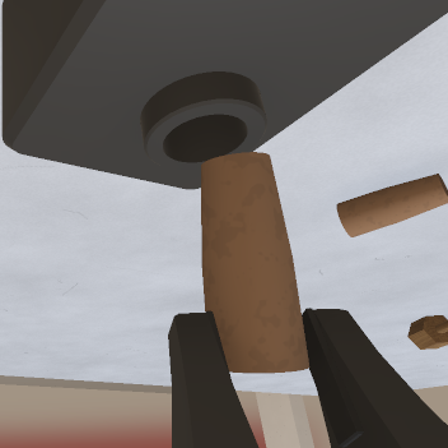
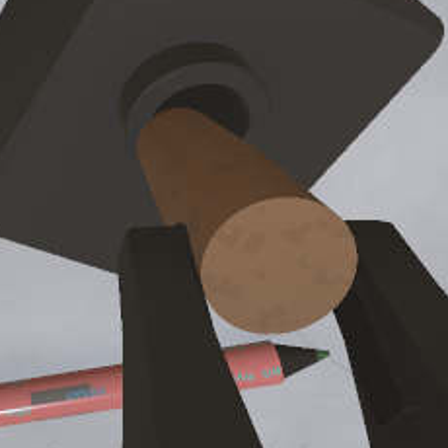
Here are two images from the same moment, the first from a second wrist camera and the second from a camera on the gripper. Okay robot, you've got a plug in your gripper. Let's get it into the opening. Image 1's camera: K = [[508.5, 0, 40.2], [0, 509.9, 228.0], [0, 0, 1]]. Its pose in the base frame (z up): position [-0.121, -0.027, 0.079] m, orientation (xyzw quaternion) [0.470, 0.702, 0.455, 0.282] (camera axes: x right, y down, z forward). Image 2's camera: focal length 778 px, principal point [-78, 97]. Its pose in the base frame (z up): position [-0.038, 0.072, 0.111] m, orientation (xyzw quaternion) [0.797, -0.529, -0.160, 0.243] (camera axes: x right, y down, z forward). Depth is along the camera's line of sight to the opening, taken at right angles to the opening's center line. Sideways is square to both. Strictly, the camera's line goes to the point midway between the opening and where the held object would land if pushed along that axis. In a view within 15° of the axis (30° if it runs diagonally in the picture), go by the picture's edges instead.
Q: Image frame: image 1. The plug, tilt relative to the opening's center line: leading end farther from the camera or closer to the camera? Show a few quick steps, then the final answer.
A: If it were straight, the plug would be seen about 60° from end-on
It's seen about 77° from end-on
Its back end leans 77 - 60 = 17° farther from the camera, so its leading end points closer to the camera
So: Closer

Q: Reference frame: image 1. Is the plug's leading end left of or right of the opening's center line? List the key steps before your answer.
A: Leading end at [234, 161], opening at [204, 140]
Gap along the axis ≈ 3.8 mm
Pushed straight in, it lands at [229, 139]
Its miss has a component of 24.8 px right
Scale that way ≈ 7.39 px/mm
Offset = 24.8 / 7.39 = 3.4 mm
So: Right
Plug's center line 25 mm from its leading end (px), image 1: [255, 342]
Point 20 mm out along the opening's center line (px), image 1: [230, 270]
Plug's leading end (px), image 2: [177, 145]
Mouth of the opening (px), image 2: [199, 125]
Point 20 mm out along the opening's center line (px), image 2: [260, 246]
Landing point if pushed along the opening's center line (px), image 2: [168, 126]
